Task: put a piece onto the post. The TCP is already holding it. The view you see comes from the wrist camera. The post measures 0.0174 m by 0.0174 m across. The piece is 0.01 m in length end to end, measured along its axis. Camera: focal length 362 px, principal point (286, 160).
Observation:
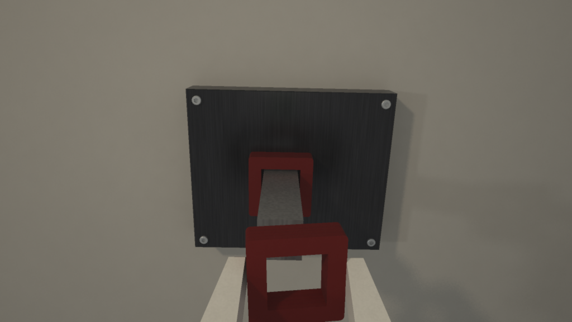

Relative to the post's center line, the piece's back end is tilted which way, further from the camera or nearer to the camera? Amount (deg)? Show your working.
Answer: Leading end at (293, 266)
10 mm back along its center line: (297, 283)
If it were straight, that would be at (294, 283)
The difference has a component of 0.4 px nearer to the camera
At about 2.57 px/mm, that's 0.4 / 2.57 = 0.2 mm
Its back end leans asin(0.2 / 10) = 1° that way, so its leading end points further from the camera
So: Nearer, 1°
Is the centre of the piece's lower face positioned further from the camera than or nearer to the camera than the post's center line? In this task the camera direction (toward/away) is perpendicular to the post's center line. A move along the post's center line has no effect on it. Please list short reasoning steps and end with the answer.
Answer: Leading end at (293, 266), post at (279, 240)
Gap along the axis ≈ 10.7 mm
Pushed straight on, it lands at (292, 249)
Its miss has a component of 9.8 px further from the camera
Scale that way ≈ 2.3 px/mm
Offset = 9.8 / 2.3 = 4.3 mm
So: Further
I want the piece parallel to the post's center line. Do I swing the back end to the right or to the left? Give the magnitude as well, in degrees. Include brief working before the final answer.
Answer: Leading end at (293, 266)
10 mm back along its center line: (297, 283)
If it were straight, that would be at (294, 283)
The difference has a component of 2.9 px to the right
At about 3.03 px/mm, that's 2.9 / 3.03 = 1.0 mm
Its back end leans asin(1.0 / 10) = 6° that way, so its leading end points to the left
So: Left, 6°
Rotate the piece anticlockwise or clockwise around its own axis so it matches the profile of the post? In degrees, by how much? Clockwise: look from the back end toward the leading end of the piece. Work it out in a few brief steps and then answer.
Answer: Across its leading end, its midline runs from (247, 269) to (339, 263)
Matched to the post, that would run from (247, 267) to (338, 264)
So it's rolled about 2° anticlockwise
So: Clockwise, 2°
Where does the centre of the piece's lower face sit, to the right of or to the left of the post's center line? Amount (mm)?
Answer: Right, 4.9 mm
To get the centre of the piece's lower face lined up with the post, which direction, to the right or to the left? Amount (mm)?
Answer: Left, 4.9 mm
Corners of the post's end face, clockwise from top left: (257, 219), (303, 220), (301, 260), (257, 259)
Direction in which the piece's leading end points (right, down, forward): [-0.11, -0.29, 0.95]
